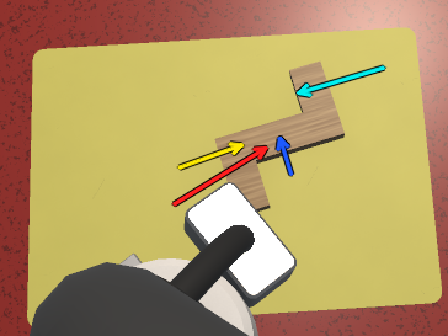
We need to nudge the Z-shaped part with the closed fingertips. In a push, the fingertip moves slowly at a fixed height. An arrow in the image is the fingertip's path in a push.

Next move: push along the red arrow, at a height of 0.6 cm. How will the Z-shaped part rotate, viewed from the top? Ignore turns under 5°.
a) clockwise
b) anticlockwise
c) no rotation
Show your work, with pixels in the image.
The push goes from (174, 204) to (265, 148).
In the image, it goes mostly right.
The center of mass is at (279, 138).
The push's line passes through the center of mass.
Pushing right, through the center of mass, slides it with almost no turn.
Answer: c
